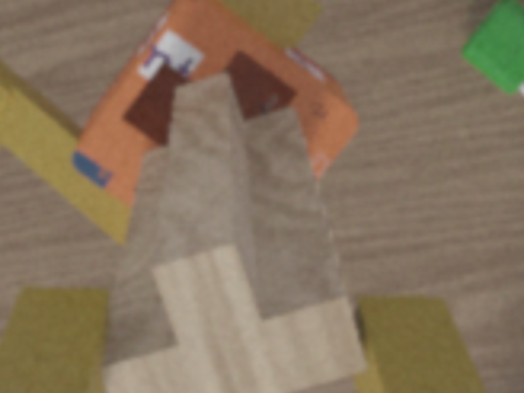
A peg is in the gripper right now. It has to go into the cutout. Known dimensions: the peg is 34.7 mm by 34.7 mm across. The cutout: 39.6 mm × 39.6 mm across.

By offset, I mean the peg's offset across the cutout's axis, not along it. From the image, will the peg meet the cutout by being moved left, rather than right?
Yes
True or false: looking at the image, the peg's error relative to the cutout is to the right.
True
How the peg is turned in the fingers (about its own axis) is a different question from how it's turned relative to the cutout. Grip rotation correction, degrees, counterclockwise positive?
-19.5°
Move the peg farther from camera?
No
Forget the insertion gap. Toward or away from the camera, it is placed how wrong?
Too far away from the camera
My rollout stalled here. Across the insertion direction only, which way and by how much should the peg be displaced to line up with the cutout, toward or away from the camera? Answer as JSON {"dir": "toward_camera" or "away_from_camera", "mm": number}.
{"dir": "toward_camera", "mm": 3}
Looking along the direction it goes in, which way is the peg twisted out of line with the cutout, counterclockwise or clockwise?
It's twisted 35.4° clockwise out of line.
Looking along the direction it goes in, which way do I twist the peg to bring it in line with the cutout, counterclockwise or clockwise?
Twist it 35.4° counterclockwise.
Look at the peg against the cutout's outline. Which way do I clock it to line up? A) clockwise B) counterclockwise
B
